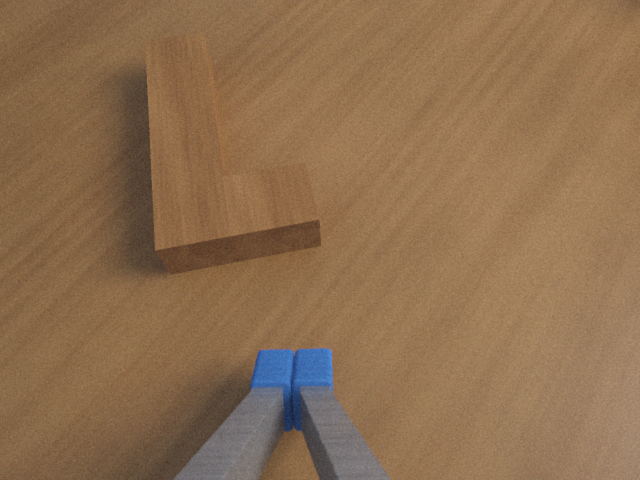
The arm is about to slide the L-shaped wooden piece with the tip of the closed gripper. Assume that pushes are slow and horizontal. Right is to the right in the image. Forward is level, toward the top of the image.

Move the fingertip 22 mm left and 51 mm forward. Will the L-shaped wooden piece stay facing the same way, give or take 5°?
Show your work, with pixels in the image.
The push goes from [295, 372] to [226, 205].
In the image, it goes mostly up.
The center of mass is at [206, 156].
The push's line passes through the center of mass.
Pushing up, through the center of mass, slides it with almost no turn.
Answer: Yes
